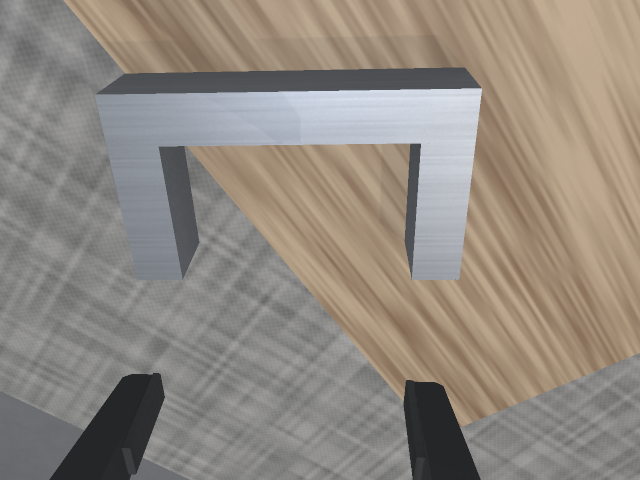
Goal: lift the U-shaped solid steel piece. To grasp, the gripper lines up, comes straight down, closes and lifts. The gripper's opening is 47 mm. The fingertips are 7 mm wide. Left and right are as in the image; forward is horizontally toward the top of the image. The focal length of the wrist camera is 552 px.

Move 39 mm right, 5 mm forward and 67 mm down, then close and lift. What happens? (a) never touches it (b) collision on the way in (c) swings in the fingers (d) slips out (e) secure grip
a

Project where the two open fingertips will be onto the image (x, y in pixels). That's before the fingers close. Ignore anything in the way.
(357, 211) and (519, 214)

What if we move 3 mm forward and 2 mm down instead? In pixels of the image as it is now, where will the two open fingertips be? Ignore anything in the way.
(163, 365) and (404, 371)

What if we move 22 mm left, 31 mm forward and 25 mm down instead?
(71, 184) and (297, 187)

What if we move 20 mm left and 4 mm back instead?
(69, 397) and (303, 404)
